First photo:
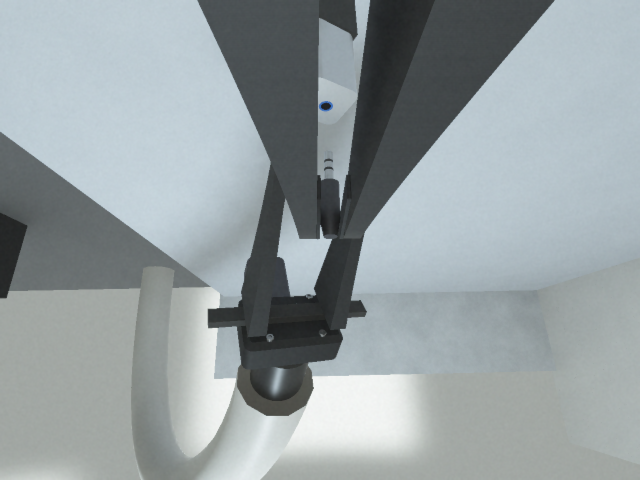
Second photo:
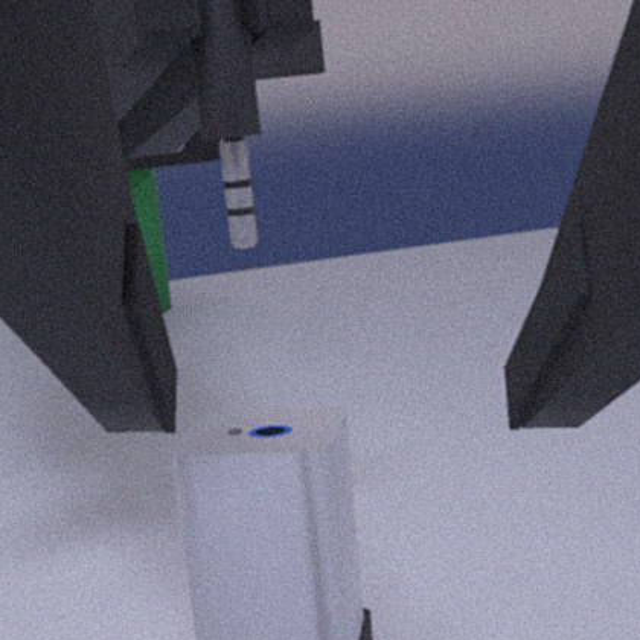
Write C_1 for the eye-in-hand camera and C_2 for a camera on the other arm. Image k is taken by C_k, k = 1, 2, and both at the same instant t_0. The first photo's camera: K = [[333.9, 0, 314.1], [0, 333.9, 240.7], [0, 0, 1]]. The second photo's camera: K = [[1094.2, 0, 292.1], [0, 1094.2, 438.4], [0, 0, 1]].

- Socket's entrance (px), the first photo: [325, 106]
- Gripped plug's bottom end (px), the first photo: [328, 152]
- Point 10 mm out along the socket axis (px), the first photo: [326, 125]
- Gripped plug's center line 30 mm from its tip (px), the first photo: [330, 222]
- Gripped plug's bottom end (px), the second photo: [244, 247]
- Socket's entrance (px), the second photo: [270, 431]
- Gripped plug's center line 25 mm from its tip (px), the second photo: [221, 47]
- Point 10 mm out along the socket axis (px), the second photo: [262, 359]
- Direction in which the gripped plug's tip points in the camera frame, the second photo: [0.11, 0.95, 0.28]
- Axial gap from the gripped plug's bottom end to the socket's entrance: 24.8 mm
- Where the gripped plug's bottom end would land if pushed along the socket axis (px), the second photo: [264, 426]
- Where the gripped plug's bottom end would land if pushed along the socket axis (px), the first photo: [326, 101]

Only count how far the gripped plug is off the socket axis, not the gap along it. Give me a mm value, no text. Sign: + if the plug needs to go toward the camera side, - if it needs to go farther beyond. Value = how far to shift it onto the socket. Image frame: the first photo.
-2.8

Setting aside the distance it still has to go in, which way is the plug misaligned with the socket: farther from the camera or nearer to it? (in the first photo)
Nearer

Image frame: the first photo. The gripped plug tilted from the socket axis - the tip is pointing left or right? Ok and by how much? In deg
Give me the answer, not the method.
Right, 0.8°

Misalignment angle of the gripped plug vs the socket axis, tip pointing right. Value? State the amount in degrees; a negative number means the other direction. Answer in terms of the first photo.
+0.8

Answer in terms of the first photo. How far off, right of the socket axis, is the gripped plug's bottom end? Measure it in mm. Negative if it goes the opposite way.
+0.2
